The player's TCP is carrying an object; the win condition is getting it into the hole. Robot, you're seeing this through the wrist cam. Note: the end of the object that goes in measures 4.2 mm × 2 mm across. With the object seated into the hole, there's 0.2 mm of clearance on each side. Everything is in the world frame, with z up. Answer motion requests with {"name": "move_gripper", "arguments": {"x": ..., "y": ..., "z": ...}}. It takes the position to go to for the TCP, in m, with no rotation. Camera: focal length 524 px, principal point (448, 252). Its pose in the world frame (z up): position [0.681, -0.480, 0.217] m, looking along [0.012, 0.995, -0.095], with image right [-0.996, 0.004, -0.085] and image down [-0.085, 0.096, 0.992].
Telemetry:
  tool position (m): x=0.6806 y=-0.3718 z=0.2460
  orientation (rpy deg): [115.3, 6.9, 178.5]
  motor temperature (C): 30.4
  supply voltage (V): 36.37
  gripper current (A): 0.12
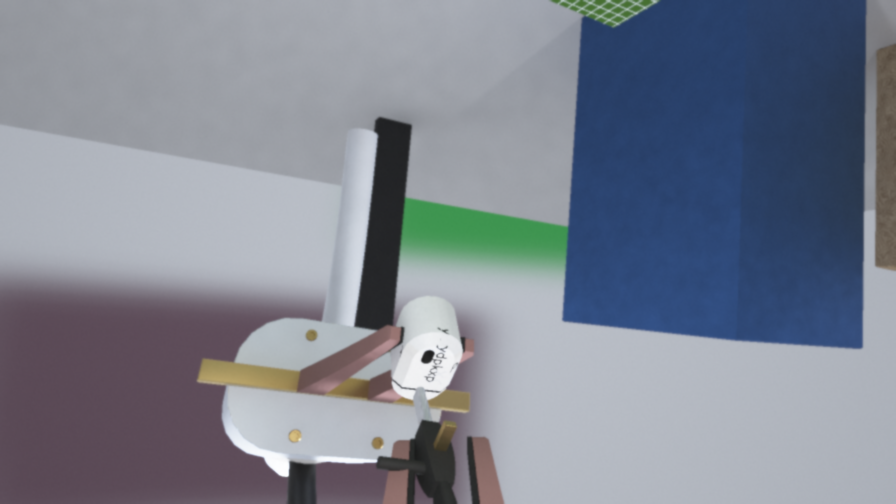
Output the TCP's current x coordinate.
0.6806
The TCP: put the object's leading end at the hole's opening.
{"name": "move_gripper", "arguments": {"x": 0.6796, "y": -0.3620, "z": 0.2387}}
